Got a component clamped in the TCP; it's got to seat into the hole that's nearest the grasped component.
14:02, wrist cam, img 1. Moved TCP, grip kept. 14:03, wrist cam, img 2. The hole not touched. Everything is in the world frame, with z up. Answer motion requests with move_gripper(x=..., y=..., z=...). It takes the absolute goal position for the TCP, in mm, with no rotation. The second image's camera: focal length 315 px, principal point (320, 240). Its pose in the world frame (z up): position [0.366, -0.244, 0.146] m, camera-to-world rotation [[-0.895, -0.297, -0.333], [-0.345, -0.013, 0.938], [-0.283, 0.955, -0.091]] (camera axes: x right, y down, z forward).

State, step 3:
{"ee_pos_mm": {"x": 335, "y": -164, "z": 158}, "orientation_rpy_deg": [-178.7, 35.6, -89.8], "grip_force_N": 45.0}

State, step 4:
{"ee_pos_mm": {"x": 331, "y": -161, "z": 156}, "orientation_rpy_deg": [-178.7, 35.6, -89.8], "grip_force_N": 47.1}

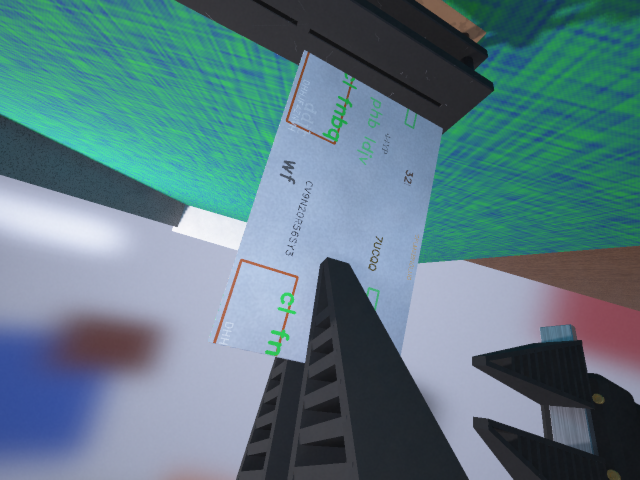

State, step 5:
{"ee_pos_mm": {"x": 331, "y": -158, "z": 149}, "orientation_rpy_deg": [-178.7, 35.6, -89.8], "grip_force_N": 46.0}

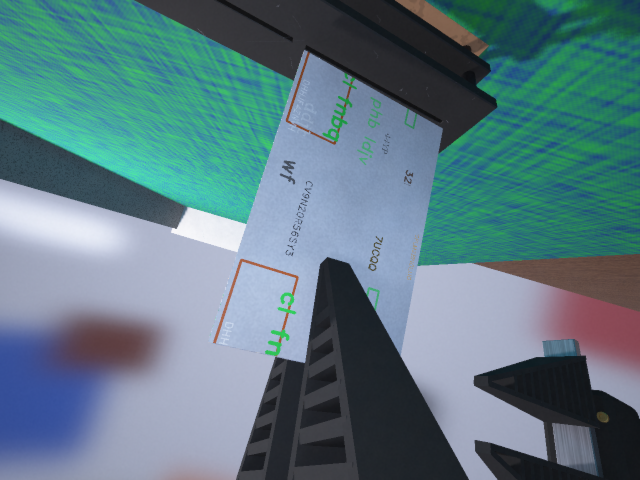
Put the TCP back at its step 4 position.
move_gripper(x=331, y=-161, z=156)
